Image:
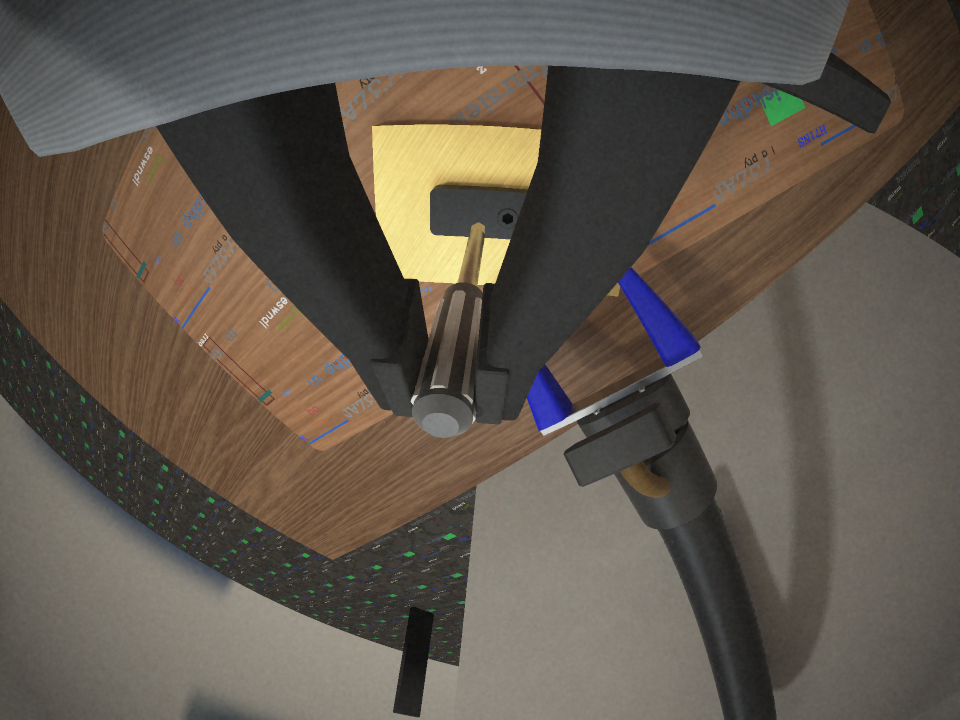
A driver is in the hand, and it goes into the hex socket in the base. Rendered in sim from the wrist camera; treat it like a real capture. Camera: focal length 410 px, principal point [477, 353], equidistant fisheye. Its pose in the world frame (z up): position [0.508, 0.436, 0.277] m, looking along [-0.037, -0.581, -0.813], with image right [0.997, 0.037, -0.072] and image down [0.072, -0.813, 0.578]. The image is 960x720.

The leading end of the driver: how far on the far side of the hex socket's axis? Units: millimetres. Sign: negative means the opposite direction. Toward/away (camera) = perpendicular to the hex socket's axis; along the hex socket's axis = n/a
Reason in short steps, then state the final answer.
Tip at [478, 229], hex socket at [507, 218]
Gap along the axis ≈ 59.5 mm
Pushed straight in, it lands at [485, 200]
Its miss has a component of 16.0 px nearer to the camera
Scale that way ≈ 1.51 px/mm
Offset = 16.0 / 1.51 = 10.6 mm
Answer: -10.6
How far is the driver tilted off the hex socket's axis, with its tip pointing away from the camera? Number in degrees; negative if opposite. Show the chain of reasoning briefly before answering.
If it were straight, the driver would be seen about 18° from end-on
It's seen about 21° from end-on
Its rear end leans 21 - 18 = 3° further from the camera, so its tip points nearer to the camera
Answer: -3
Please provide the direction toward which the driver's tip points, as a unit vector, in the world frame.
[0.00, 0.04, -1.00]
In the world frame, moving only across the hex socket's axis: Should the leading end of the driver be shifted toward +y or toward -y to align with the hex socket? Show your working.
Move to the right ≈ 15.3 mm, along [1.00, -0.06, 0.00]
Move further from the camera ≈ 10.6 mm, along [-0.06, -1.00, 0.00]
y: 15.3 × -0.06 + 10.6 × -1.0 = -11.5 mm
Answer: -y
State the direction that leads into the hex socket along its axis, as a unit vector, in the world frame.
[0.00, 0.00, -1.00]
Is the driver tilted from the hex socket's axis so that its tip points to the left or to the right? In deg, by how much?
0°
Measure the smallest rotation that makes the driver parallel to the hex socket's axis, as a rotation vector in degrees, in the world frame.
[-2, 0, 0]
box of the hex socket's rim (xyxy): [502, 213, 513, 224]
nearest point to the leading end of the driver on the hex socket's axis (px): [506, 252]
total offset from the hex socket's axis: 18.6 mm
